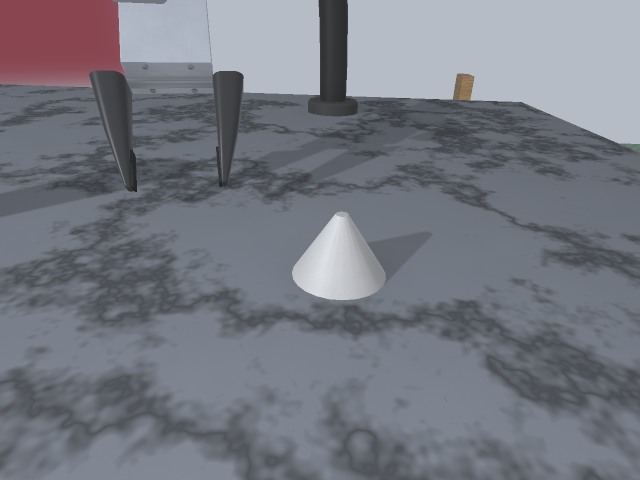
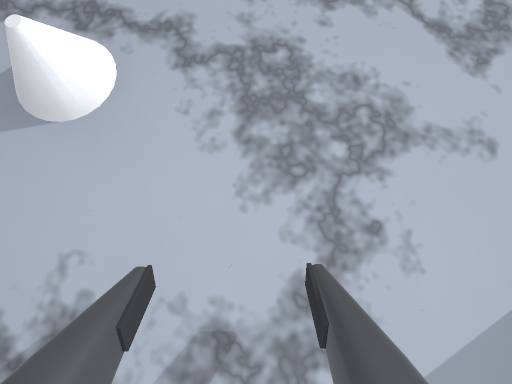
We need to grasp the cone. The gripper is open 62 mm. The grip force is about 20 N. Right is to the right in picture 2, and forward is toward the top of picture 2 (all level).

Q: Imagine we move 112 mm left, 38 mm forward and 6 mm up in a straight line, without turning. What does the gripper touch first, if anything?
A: Nothing
